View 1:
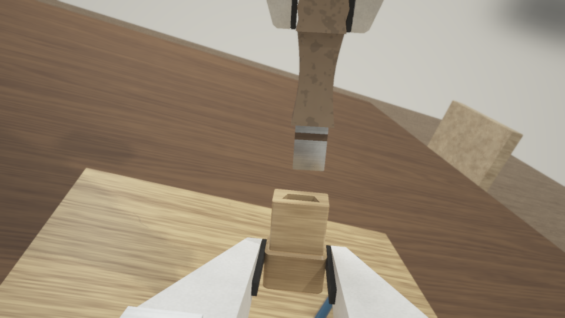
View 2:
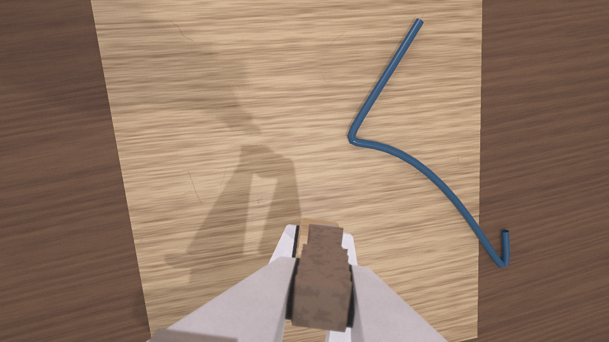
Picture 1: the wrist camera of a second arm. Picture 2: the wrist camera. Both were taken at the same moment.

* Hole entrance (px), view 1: (300, 197)
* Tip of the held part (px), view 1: (308, 168)
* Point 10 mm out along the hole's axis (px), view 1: (303, 172)
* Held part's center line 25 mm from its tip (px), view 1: (313, 106)
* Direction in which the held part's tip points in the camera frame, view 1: [-0.05, 0.93, 0.36]
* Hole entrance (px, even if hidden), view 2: (317, 248)
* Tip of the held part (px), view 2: (325, 227)
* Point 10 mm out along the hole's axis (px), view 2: (317, 254)
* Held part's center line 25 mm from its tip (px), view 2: (324, 242)
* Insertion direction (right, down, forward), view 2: [0.05, -0.10, 0.99]
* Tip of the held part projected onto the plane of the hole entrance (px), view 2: (325, 224)
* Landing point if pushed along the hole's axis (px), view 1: (306, 183)
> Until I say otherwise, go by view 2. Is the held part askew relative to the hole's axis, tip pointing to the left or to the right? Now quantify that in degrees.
1 deg right
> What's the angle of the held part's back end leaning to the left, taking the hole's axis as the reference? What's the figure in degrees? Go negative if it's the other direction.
1
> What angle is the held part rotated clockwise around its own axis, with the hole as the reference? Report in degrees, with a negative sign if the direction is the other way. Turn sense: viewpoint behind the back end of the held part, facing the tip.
-2
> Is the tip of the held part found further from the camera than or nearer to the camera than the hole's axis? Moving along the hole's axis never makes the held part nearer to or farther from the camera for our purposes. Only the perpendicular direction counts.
Nearer
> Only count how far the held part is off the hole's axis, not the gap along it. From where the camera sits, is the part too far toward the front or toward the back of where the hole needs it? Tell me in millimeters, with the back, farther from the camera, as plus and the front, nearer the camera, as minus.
-13.2 mm
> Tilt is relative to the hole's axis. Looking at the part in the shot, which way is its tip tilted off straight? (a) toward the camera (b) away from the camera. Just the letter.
a
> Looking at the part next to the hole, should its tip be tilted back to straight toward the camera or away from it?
Its tip should be tilted back away from the camera.
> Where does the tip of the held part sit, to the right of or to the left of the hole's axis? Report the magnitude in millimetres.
3.7 mm right
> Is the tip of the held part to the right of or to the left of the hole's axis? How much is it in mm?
3.7 mm right
